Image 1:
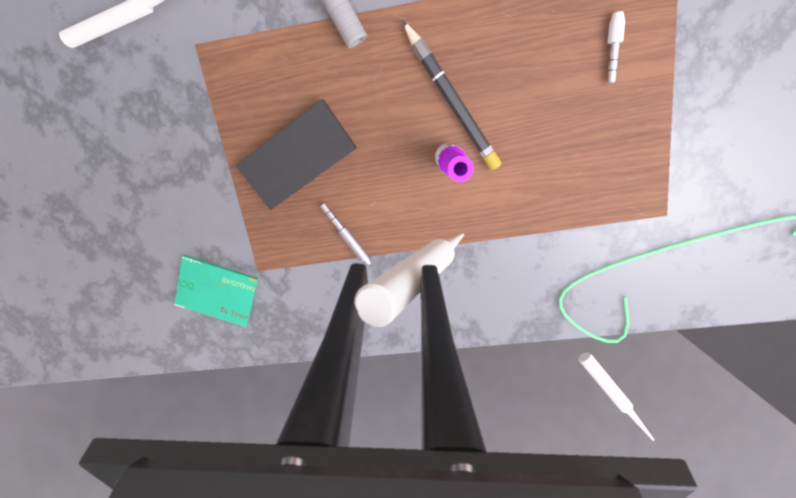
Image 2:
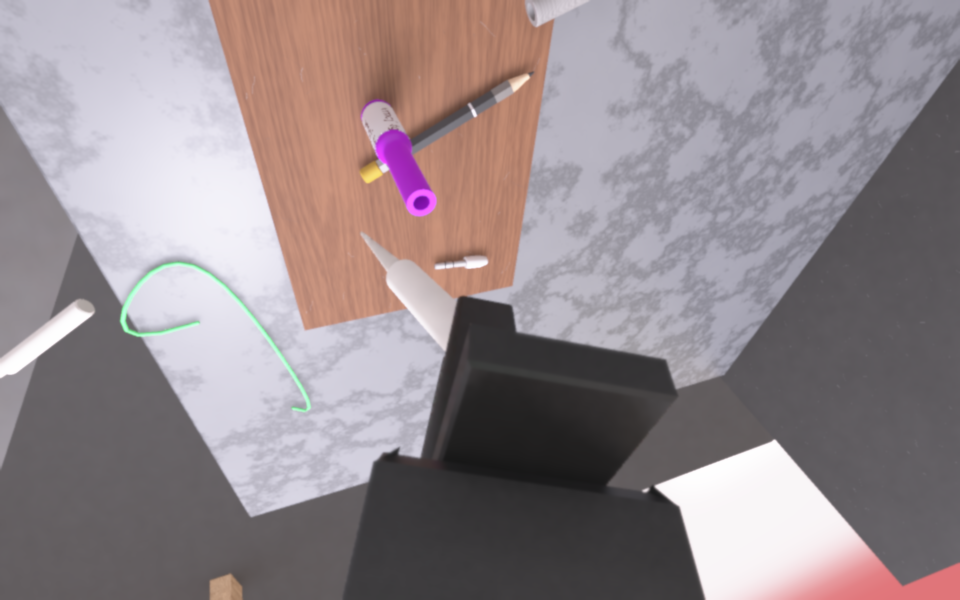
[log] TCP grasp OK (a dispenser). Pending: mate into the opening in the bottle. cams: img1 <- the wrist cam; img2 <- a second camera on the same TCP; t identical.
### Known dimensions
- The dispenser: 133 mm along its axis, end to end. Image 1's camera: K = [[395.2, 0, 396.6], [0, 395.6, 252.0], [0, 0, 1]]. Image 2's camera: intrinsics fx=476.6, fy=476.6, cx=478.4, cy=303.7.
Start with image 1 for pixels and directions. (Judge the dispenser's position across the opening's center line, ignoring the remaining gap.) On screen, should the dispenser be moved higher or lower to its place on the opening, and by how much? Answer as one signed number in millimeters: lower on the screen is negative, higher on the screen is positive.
+36.2 mm
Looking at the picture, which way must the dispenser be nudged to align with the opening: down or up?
Up
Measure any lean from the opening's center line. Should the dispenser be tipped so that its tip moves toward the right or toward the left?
Its tip should move toward the left.
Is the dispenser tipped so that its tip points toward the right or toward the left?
Its tip points toward the right.
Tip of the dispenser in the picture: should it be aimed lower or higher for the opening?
higher
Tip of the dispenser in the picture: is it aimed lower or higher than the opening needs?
lower
